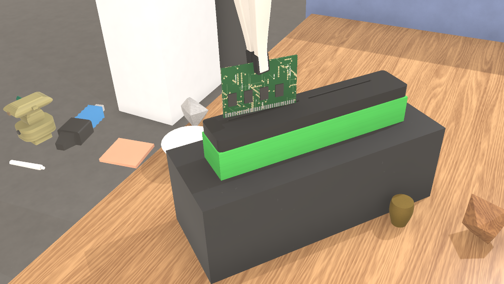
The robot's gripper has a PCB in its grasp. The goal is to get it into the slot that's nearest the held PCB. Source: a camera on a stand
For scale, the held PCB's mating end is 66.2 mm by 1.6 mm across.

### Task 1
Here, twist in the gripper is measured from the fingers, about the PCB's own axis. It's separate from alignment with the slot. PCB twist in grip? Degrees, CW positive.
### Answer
+9°

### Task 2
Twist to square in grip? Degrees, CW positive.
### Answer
-9°

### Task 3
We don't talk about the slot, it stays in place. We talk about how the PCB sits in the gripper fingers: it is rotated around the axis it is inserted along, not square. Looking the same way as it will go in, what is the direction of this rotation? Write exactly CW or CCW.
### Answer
CW

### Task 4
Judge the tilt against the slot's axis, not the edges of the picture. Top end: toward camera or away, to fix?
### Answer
toward

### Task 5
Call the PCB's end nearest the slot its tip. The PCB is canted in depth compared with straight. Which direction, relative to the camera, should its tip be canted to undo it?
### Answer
Away from the camera

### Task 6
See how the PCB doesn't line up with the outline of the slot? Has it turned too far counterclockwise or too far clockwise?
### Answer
clockwise

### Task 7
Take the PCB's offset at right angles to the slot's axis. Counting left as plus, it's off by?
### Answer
3.3 mm

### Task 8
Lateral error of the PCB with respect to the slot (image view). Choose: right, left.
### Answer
Left

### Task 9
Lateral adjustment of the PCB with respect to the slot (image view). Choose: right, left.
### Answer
Right
